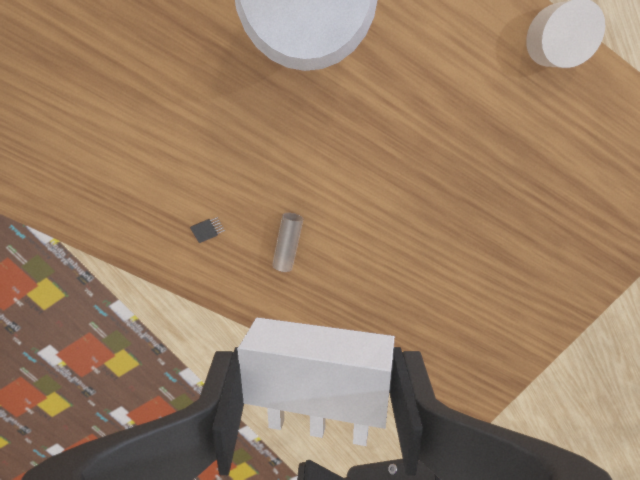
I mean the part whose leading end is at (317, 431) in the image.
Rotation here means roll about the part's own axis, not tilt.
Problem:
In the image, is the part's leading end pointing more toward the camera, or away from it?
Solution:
away

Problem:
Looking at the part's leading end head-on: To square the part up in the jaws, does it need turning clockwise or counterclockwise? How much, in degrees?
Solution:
clockwise, 13°

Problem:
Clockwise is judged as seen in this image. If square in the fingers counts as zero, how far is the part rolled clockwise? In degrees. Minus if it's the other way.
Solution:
13
